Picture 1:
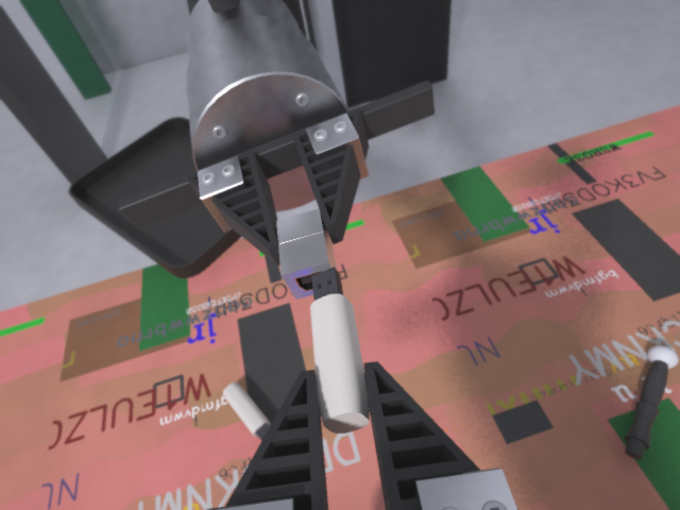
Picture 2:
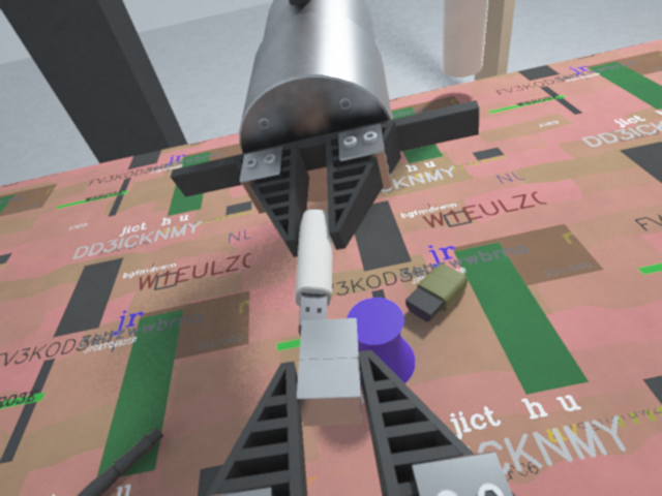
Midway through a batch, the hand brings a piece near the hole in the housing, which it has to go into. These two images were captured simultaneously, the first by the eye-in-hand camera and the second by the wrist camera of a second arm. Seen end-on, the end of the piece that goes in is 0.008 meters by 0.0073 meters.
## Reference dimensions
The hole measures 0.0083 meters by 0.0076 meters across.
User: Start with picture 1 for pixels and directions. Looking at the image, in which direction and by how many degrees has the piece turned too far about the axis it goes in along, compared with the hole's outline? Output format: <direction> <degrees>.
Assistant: counterclockwise 11.1

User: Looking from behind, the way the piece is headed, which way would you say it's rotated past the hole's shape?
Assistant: Counterclockwise.

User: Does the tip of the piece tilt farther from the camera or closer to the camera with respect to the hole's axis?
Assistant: farther

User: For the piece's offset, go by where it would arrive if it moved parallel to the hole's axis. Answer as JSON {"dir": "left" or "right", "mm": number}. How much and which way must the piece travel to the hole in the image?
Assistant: {"dir": "left", "mm": 5}

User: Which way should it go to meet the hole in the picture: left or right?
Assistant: Left

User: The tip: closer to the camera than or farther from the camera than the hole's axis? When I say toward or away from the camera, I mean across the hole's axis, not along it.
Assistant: closer

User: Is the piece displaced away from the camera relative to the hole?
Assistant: No

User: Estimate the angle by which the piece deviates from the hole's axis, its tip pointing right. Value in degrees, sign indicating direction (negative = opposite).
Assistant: 1.9
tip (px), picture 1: (328, 277)
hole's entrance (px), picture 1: (311, 281)
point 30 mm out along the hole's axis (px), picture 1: (323, 368)
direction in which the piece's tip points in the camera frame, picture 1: [-0.11, -0.70, 0.71]
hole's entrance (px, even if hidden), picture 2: (330, 334)
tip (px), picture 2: (311, 332)
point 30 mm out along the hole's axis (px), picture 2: (331, 264)
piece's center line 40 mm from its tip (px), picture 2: (315, 235)
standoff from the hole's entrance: 1 mm
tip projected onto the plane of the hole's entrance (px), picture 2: (311, 334)
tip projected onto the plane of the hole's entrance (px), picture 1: (327, 276)

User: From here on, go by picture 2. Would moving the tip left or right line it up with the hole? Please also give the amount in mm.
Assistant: right, 6 mm

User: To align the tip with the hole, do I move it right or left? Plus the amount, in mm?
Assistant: right, 6 mm
